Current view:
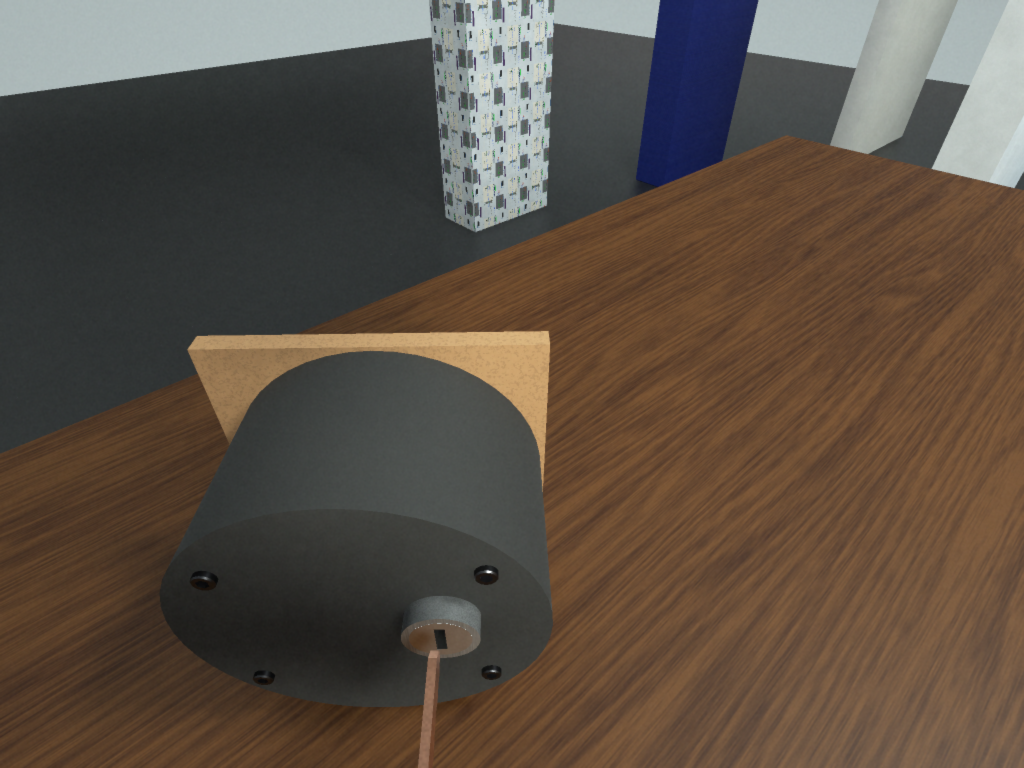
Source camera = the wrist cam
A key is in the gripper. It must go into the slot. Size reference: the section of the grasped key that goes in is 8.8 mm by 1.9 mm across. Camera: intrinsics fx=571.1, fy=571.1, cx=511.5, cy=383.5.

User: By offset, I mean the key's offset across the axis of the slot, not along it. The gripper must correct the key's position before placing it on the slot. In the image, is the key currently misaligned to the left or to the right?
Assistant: To the left
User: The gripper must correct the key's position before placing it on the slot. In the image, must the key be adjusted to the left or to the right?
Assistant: To the right
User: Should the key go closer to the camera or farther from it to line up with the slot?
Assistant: Farther
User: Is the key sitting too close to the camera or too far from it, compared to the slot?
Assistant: Too close
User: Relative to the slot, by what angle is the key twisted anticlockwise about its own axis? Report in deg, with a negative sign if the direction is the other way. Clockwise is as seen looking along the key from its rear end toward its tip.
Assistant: -1
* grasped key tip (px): (435, 653)
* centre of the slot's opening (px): (440, 639)
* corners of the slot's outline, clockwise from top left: (433, 629), (444, 629), (447, 648), (437, 649)
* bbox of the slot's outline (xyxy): [433, 629, 447, 649]
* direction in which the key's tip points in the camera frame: [-0.02, -0.63, 0.77]
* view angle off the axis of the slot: 63°
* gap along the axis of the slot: 6.1 mm
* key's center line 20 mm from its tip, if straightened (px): (426, 757)
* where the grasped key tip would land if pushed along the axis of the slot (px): (437, 626)
